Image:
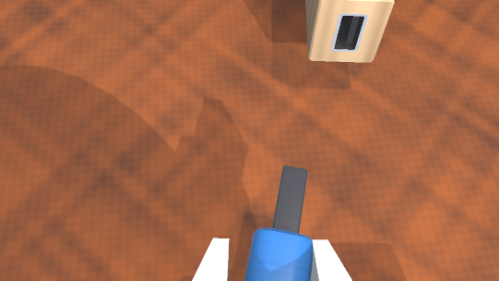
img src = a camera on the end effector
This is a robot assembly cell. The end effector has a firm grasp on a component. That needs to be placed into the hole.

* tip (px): (292, 180)
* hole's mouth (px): (348, 33)
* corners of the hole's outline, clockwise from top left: (342, 15), (364, 16), (354, 49), (333, 49)
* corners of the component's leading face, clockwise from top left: (283, 164), (308, 169), (301, 194), (278, 190)
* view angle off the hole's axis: 54°
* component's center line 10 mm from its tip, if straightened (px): (294, 234)
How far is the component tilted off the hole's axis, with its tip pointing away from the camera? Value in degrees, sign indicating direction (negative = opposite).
2
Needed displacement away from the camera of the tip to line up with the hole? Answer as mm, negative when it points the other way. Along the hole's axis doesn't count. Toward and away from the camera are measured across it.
0.0
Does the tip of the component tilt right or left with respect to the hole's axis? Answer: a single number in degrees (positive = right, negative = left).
10
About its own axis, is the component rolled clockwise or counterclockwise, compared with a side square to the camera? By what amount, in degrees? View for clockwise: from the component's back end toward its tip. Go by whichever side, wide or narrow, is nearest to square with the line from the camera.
2° clockwise
